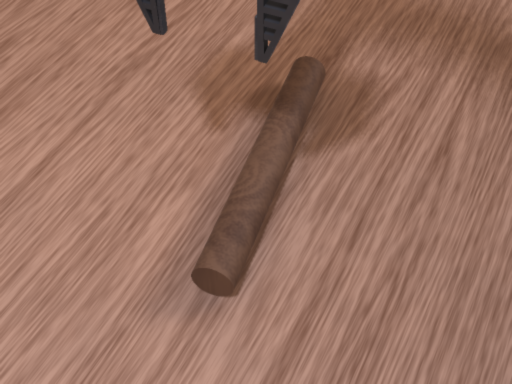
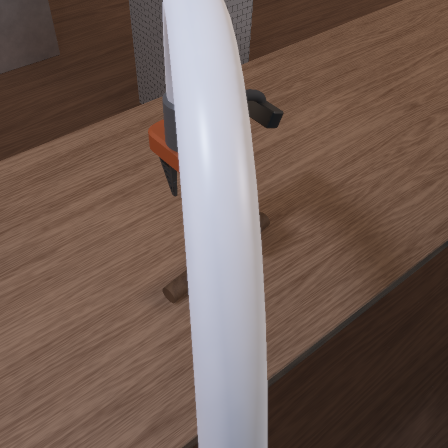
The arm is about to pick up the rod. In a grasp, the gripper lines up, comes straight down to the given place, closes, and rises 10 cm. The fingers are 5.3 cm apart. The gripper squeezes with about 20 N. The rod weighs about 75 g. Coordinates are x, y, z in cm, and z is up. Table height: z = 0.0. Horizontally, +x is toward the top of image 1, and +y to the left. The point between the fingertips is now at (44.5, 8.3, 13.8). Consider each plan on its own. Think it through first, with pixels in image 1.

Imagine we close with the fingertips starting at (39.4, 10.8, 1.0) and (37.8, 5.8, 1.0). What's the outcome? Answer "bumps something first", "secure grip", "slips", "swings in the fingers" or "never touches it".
Open fingertips: (175, 265) and (256, 287)
Their height above the table: 1.0 cm
Way in: clear.
The fingers overlap it by 1.7 cm from their tips.
Width at the pads: 2.7 cm
Once gripped, the pads press on it head-on.
Weight: about 75 g
Center of mass: (267, 161), 10.0 cm horizontally from the middle of where it's gripped
The pads can hold that.
Answer: secure grip

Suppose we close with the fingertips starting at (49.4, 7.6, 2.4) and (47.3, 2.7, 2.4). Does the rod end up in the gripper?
Open fingertips: (230, 137) and (301, 158)
Their height above the table: 2.4 cm
Way in: clear.
The fingers overlap it by 0.4 cm from their tips.
They meet a corner or a slope.
That's too steep for friction to hold.
Answer: No

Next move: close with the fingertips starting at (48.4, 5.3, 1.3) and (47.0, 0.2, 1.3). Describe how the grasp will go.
Open fingertips: (263, 158) and (337, 173)
Their height above the table: 1.3 cm
Way in: a finger hits the rod at (262, 146).
Answer: A finger hits the rod on the way in.

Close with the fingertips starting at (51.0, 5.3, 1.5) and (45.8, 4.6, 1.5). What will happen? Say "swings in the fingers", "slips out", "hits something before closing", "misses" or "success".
Open fingertips: (262, 130) and (274, 184)
Their height above the table: 1.5 cm
Way in: a finger hits the rod at (271, 177).
Answer: hits something before closing

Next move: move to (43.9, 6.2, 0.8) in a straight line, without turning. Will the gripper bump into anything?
Path of the gripper's tip: (210, 45) to (250, 210)
Height above the table: 13.8 cm to 0.8 cm
Nothing is in the way.
Answer: No.
